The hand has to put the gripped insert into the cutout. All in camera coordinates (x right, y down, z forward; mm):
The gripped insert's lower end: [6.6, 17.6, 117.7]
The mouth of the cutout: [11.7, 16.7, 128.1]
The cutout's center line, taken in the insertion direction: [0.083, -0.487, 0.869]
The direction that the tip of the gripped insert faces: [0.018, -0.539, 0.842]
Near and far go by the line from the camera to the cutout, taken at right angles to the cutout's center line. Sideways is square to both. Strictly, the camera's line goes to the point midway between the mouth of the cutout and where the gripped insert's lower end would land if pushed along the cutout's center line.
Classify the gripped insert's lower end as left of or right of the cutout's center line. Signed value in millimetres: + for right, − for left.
-4.2

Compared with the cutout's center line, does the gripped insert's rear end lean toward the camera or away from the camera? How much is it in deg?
3 deg away

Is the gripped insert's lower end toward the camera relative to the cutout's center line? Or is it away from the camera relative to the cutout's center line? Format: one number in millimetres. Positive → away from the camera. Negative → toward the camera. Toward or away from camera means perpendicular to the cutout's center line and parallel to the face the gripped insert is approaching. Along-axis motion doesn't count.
-4.3

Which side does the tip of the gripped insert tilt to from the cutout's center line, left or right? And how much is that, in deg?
4 deg left
